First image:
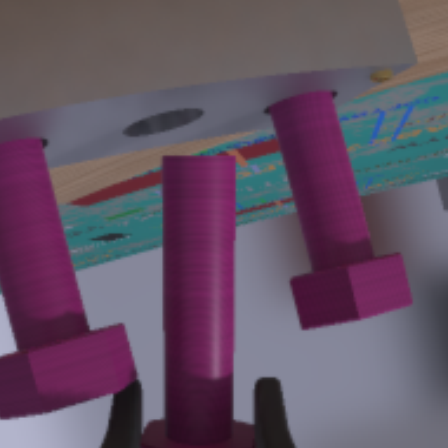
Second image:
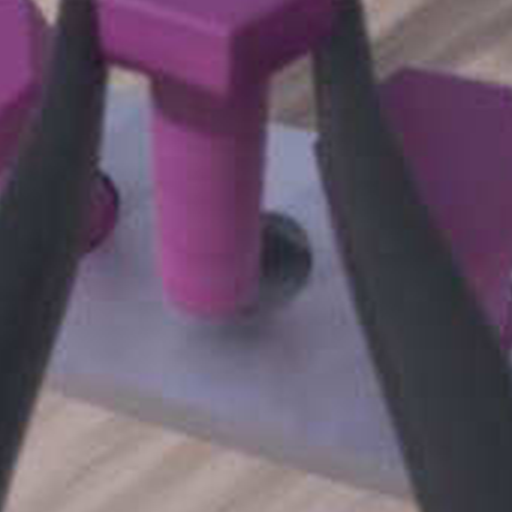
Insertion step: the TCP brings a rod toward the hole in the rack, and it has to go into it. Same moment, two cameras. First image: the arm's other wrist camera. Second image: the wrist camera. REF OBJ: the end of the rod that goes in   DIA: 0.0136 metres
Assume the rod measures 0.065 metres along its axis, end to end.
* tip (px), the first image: (198, 156)
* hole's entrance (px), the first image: (163, 122)
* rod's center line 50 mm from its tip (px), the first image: (198, 413)
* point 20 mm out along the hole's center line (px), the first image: (189, 220)
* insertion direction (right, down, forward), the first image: [-0.25, -0.96, -0.14]
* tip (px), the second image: (209, 276)
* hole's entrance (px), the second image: (257, 261)
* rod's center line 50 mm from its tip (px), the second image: (209, 32)
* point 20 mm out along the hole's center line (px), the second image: (223, 204)
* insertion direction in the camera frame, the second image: [0.25, 0.52, 0.82]
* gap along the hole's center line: 9.1 mm
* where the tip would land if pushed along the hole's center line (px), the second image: (225, 299)
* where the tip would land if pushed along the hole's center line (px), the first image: (186, 110)
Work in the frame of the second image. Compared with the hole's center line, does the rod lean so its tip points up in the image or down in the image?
down
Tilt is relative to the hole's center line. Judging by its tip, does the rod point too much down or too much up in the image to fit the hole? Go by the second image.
down
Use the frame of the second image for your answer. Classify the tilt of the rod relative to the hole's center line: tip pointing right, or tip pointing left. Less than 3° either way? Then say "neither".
left
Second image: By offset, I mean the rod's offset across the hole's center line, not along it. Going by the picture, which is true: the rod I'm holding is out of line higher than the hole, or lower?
lower
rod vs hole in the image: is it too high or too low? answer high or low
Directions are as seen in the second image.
low
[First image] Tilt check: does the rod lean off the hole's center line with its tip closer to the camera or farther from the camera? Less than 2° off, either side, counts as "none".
closer
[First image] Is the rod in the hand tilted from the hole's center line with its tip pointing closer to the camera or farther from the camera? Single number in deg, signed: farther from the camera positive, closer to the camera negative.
-9
